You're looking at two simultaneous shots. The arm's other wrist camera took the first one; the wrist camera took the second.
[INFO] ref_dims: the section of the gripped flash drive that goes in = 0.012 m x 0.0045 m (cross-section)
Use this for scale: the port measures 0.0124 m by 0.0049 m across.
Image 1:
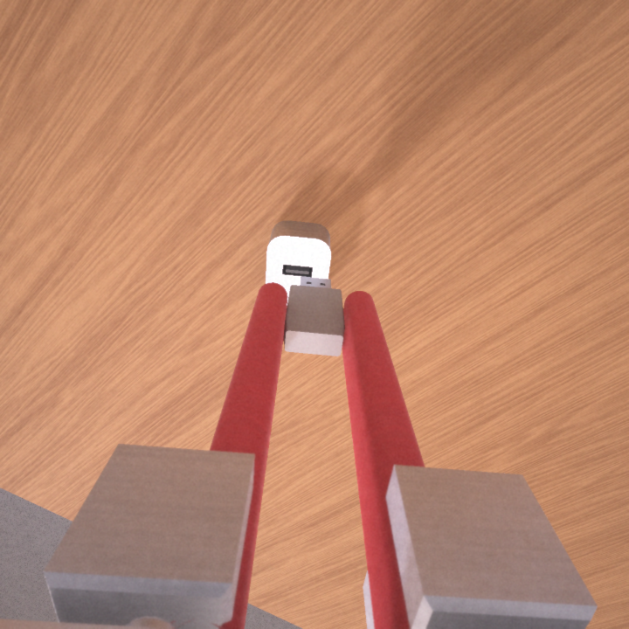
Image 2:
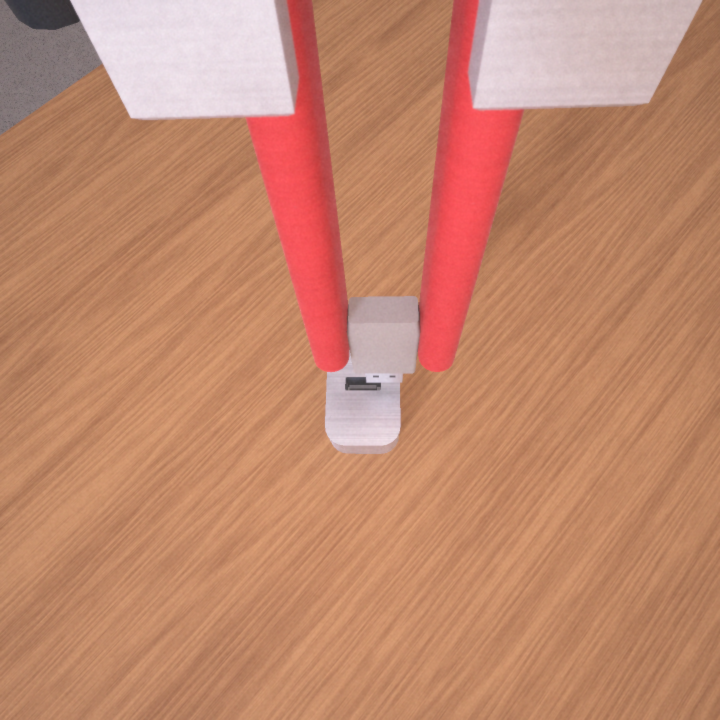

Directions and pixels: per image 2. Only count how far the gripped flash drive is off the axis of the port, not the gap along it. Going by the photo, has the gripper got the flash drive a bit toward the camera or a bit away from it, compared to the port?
A bit toward the camera, 0.6 mm.
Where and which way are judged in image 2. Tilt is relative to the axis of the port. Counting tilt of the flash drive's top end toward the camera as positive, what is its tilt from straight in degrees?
-4°
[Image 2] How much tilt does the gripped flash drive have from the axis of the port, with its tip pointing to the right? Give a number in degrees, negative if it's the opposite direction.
0
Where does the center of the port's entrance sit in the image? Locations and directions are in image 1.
(297, 270)
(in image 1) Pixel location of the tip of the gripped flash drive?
(315, 282)
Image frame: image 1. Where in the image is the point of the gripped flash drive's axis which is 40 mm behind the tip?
(313, 336)
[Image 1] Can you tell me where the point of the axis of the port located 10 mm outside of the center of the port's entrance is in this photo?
(296, 282)
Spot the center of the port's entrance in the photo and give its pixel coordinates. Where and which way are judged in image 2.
(362, 383)
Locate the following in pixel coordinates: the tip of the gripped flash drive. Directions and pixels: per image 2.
(384, 376)
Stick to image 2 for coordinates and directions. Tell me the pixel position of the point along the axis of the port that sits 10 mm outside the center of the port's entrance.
(361, 374)
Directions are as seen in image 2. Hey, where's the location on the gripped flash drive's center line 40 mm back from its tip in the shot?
(383, 317)
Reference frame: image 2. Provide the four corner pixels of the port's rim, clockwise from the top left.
(345, 377), (380, 377), (380, 390), (345, 390)
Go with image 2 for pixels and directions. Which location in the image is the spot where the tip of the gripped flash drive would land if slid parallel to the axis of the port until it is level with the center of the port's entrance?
(384, 384)
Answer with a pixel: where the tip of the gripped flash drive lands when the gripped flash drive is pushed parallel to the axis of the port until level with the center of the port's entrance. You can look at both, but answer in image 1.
(315, 272)
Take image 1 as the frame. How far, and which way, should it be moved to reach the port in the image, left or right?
7.5 mm left
